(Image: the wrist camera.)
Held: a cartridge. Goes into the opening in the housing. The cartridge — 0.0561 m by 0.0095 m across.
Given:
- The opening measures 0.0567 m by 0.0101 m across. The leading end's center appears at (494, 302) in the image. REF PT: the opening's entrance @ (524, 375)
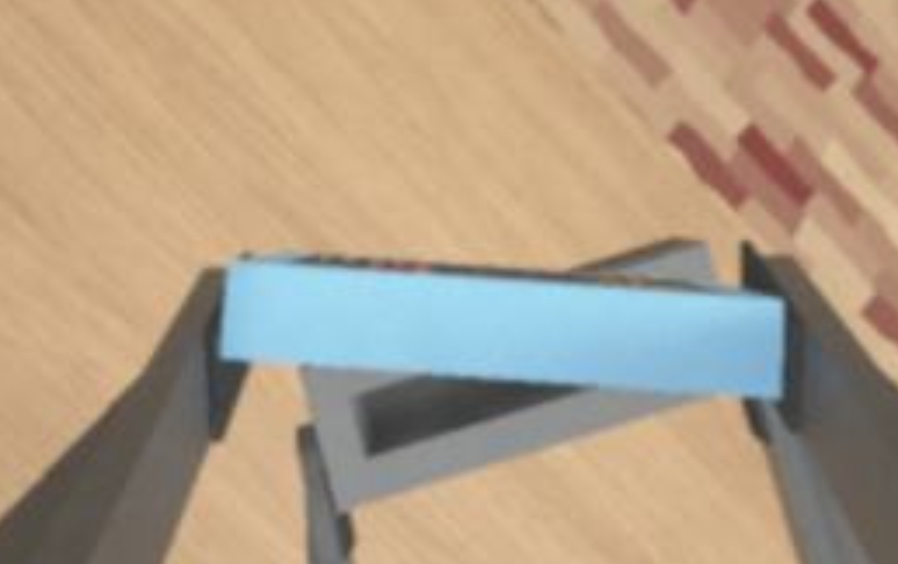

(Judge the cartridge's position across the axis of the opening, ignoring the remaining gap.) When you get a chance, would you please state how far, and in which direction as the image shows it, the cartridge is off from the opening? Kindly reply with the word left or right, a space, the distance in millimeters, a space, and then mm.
left 6 mm

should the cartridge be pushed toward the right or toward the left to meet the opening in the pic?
toward the right

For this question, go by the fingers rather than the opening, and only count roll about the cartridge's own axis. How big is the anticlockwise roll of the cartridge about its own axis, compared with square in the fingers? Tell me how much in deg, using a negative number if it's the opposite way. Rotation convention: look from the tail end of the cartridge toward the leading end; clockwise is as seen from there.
-5

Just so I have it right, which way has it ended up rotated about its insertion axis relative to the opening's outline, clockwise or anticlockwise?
Clockwise

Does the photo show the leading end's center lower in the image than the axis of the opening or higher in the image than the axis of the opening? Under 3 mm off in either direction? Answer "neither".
Higher

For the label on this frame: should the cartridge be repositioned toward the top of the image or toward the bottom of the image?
Bottom

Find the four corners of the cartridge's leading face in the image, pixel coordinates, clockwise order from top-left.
(284, 250), (711, 280), (709, 355), (278, 324)

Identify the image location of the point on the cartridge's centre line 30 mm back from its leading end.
(498, 323)

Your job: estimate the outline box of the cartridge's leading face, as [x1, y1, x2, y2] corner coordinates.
[278, 250, 711, 355]

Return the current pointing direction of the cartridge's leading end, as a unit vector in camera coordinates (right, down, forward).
[0.03, 0.17, 0.98]

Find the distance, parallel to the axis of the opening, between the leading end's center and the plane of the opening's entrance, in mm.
Can't tell exactly when looking along the axis: roughly 24 to 45 mm. A look from the side would help.

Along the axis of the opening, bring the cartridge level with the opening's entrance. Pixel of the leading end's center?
(489, 283)

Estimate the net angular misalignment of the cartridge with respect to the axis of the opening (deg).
0°
